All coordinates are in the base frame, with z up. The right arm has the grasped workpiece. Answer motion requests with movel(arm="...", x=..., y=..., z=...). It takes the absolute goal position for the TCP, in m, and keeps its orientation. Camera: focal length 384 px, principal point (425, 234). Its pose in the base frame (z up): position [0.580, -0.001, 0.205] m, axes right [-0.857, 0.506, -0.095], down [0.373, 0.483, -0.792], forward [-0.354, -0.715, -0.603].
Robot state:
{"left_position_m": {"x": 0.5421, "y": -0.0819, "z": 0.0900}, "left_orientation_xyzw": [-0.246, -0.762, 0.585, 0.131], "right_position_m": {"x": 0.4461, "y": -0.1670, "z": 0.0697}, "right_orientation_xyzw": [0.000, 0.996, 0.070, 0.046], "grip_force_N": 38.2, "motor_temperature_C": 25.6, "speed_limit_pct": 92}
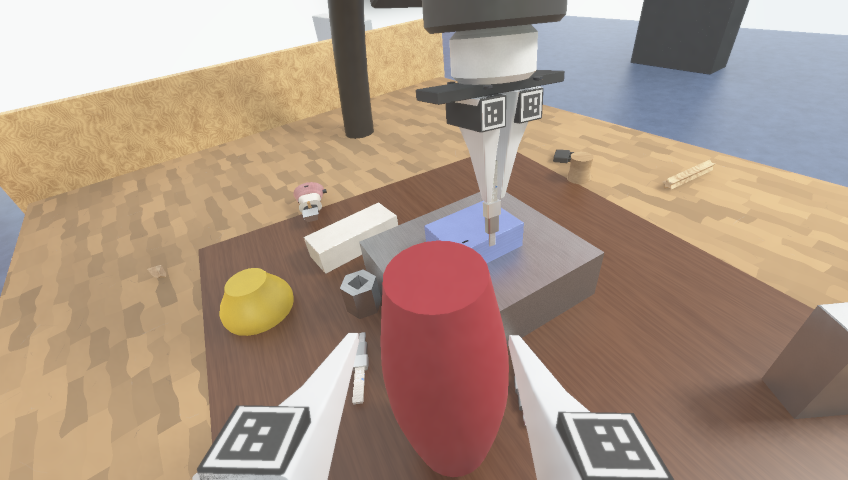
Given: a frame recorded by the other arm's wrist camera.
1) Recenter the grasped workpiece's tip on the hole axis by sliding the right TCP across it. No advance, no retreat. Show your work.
Now at {"x": 0.4461, "y": -0.1670, "z": 0.0697}
Move by {"x": 0.0048, "y": -0.0257, "z": 0.0000}
x: 0.4461 + 0.0048 = 0.4509
y: -0.1670 - 0.0257 = -0.1927
z: 0.0697 + 0.0000 = 0.0697
=> movel(arm="right", x=0.4509, y=-0.1927, z=0.0697)
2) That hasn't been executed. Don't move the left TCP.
movel(arm="left", x=0.5421, y=-0.0819, z=0.0900)
